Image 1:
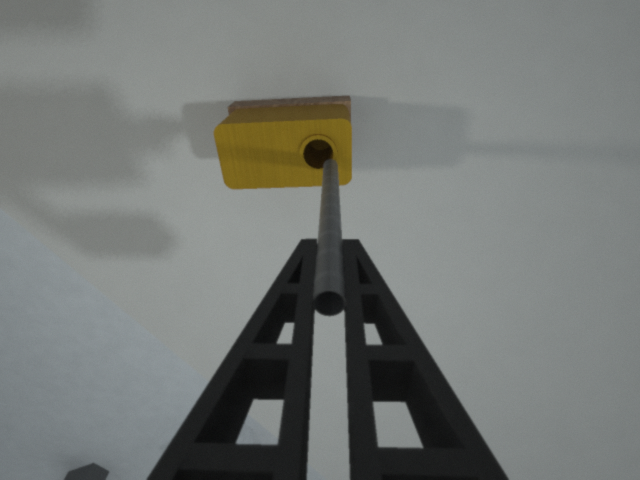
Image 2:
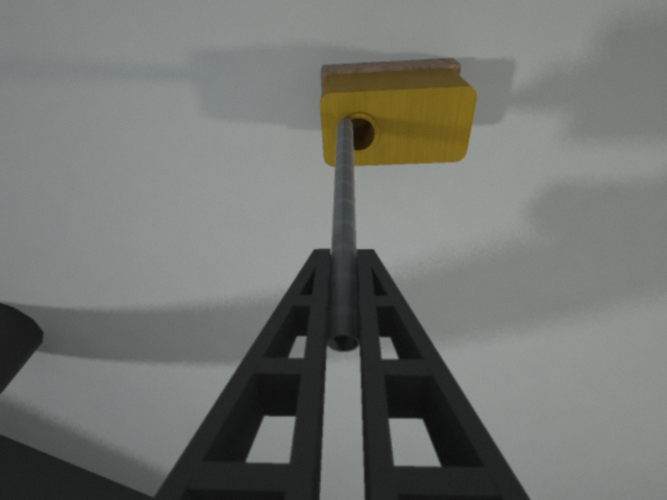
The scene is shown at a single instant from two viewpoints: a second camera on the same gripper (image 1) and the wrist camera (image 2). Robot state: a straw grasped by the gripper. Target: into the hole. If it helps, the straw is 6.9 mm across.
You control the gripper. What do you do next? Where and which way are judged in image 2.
Swing the straw's tail end 5 degrees closer to the camera, pivoting on its leading end. Shift the straw 5.7 mm right and 5.2 mm farther from the camera. Then guide it straight in.
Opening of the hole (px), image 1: [318, 154]
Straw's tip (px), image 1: [330, 166]
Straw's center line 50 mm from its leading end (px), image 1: [330, 204]
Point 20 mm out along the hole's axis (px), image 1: [316, 169]
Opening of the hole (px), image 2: [358, 134]
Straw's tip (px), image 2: [344, 126]
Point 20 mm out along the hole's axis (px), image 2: [359, 153]
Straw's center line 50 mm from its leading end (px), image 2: [344, 192]
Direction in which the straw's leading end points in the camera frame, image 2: [0.03, -0.69, 0.73]
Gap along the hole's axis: 3.1 mm
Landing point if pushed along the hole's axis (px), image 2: [344, 123]
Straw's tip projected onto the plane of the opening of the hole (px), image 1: [330, 164]
